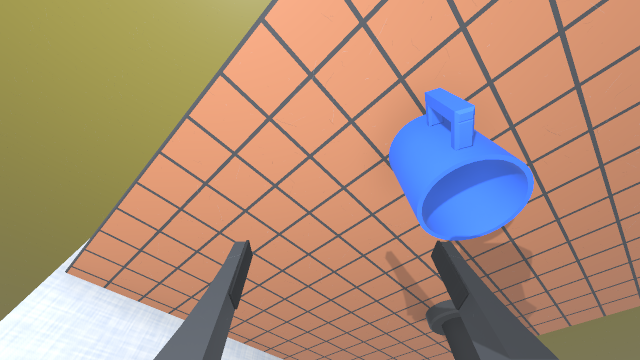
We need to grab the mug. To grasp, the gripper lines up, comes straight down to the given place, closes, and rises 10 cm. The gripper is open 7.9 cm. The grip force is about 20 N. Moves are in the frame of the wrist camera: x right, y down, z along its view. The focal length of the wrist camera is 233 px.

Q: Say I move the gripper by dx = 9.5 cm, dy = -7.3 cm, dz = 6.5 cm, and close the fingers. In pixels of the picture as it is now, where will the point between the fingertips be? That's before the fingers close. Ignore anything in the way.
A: (467, 118)

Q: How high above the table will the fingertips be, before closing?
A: 5.2 cm

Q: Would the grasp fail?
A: No
